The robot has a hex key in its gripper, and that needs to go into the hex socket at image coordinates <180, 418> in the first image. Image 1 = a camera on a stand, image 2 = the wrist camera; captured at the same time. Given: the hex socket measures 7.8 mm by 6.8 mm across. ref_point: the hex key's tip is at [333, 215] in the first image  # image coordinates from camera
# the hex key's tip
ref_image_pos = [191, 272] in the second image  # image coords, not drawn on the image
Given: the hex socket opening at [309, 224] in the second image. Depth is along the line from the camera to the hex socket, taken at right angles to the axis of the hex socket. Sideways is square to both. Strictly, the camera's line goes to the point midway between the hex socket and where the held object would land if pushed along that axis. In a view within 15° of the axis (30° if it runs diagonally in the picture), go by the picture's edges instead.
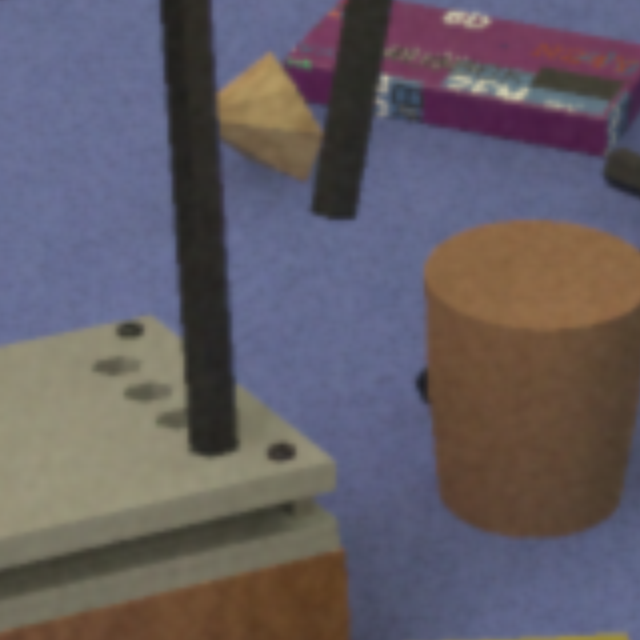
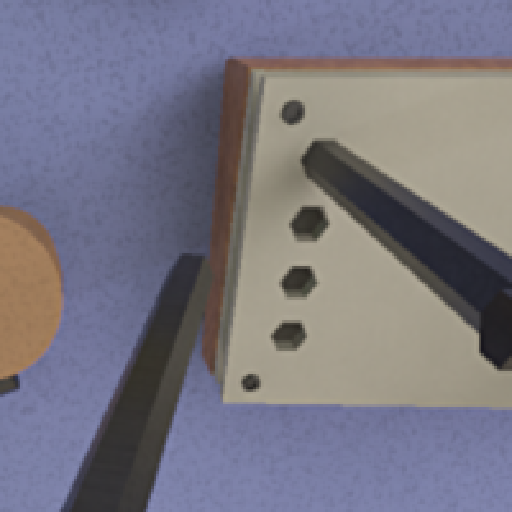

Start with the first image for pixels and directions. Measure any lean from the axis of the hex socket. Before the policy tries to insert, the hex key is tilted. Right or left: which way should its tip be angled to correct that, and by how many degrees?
Right, 12 degrees
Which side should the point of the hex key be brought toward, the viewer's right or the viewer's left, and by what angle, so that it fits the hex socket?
The viewer's right, 12°
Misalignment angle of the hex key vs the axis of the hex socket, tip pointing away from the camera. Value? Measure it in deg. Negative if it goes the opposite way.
-6
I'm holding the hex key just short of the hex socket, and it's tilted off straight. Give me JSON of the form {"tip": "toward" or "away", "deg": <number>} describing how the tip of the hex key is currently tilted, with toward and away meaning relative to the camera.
{"tip": "toward", "deg": 6}
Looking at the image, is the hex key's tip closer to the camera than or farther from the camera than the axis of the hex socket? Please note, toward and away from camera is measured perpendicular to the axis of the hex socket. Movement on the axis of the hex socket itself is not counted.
farther
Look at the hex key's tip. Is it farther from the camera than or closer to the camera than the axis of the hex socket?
farther
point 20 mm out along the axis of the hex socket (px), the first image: [172, 285]
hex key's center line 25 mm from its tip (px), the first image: [362, 44]
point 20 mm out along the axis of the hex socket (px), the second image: [340, 259]
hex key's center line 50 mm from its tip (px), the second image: [127, 446]
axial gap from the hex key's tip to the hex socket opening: 25.3 mm
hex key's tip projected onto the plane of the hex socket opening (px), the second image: [177, 225]
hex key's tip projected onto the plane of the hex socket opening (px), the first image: [342, 381]
